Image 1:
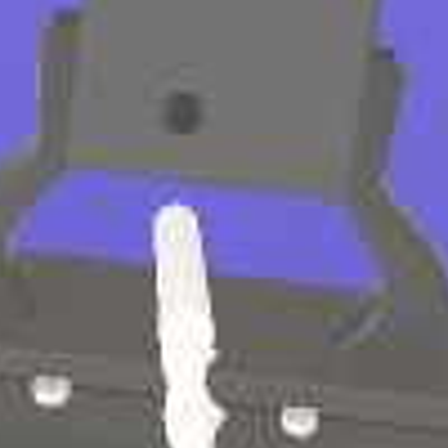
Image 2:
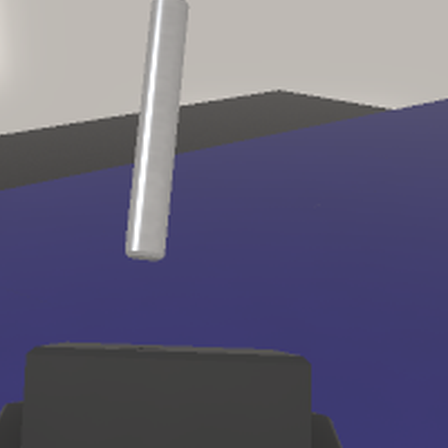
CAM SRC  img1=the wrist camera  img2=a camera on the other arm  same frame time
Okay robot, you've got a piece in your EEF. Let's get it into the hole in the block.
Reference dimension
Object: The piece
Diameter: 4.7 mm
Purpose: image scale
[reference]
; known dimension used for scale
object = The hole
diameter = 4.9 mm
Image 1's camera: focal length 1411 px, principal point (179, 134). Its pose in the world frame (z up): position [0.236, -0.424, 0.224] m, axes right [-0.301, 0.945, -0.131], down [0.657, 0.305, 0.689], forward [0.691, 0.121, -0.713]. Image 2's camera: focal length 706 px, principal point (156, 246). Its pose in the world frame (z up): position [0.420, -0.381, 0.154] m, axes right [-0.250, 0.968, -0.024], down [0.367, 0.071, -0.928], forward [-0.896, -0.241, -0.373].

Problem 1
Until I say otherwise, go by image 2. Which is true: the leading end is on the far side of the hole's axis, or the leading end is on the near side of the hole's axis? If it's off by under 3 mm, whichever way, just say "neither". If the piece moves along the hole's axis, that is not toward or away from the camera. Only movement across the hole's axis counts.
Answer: Near side

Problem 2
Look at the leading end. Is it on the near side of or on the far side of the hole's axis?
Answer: Near side

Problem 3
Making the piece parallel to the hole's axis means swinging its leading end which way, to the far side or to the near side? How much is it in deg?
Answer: Far side, 2 degrees

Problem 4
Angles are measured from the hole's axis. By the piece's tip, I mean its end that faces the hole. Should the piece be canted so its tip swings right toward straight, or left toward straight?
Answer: Right

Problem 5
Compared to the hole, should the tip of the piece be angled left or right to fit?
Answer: Right.
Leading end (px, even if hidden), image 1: (175, 223)
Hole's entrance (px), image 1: (183, 114)
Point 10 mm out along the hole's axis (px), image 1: (180, 138)
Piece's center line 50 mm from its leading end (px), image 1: (196, 432)
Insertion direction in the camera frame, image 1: [0.03, -0.27, 0.96]
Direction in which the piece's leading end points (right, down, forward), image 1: [-0.03, -0.25, 0.97]
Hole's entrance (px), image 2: (139, 348)
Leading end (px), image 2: (144, 257)
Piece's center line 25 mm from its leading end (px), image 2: (165, 55)
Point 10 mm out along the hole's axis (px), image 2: (142, 270)
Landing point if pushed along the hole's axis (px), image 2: (140, 350)
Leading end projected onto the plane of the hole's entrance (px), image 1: (179, 192)

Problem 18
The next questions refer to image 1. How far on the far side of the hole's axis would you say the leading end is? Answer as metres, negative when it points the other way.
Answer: 0.0094
